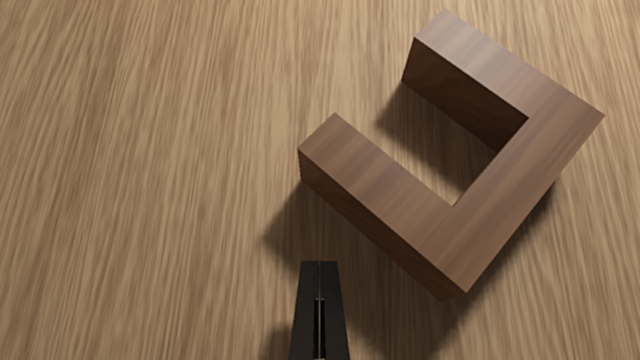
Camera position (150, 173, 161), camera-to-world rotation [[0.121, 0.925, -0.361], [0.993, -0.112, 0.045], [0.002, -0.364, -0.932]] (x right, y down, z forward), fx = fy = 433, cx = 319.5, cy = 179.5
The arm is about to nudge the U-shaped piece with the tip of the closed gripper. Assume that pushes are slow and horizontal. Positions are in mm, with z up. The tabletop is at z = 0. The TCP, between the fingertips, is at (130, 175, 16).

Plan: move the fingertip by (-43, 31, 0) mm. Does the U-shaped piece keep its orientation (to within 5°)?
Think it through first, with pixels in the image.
The push goes from (319, 284) to (387, 156).
In the image, it goes mostly up.
The center of mass is at (455, 159).
The push's line passes left of the center of mass.
Pushing up, left of the center of mass, turns it clockwise.
Answer: No.

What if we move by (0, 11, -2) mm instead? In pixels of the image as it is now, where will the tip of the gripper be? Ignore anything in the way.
(350, 281)

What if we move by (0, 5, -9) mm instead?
(333, 286)

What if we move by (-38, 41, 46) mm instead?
(454, 95)
